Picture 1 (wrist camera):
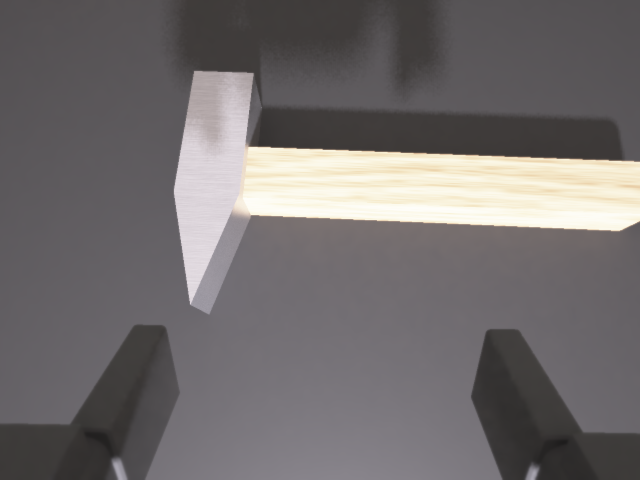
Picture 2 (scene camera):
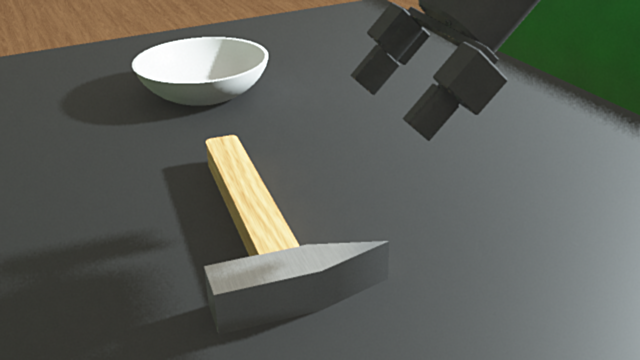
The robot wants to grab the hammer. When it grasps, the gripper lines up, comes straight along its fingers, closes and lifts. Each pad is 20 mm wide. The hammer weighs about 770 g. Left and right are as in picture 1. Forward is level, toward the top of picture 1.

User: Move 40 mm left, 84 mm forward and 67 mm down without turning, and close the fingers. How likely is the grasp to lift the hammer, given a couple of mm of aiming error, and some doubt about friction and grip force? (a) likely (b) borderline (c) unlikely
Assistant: b

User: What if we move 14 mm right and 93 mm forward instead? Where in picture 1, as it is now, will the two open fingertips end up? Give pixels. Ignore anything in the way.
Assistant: (247, 59) and (486, 59)

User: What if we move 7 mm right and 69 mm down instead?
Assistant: (248, 365) and (434, 368)
